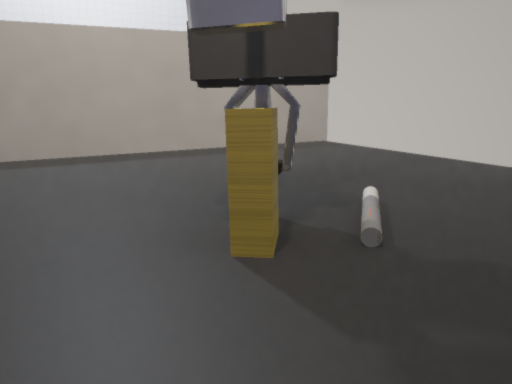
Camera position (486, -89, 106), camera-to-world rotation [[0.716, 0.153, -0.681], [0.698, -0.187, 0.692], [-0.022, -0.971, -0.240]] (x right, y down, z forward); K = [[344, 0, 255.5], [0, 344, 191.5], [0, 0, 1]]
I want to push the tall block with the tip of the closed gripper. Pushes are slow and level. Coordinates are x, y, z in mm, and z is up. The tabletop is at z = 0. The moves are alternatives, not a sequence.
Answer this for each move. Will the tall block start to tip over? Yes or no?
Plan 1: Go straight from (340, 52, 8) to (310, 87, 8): No
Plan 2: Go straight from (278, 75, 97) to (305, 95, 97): Yes
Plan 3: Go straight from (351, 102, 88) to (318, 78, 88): Yes
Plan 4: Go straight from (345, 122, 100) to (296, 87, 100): Yes
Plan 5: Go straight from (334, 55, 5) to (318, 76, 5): No
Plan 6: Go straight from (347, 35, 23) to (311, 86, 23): No
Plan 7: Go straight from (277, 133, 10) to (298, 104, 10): No
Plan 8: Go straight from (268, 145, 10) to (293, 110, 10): No
